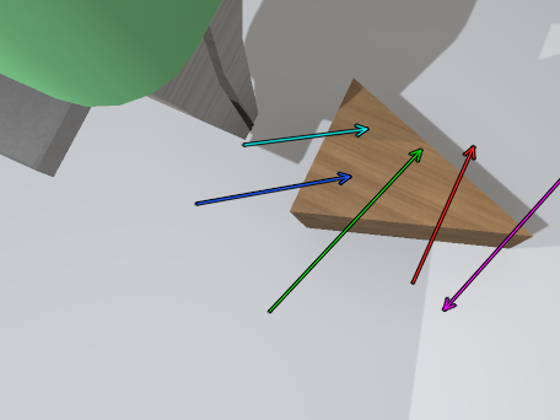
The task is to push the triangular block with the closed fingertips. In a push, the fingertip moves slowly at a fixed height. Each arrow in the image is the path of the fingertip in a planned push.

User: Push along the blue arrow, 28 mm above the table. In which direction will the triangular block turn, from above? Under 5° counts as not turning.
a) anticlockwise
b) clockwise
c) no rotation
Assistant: c
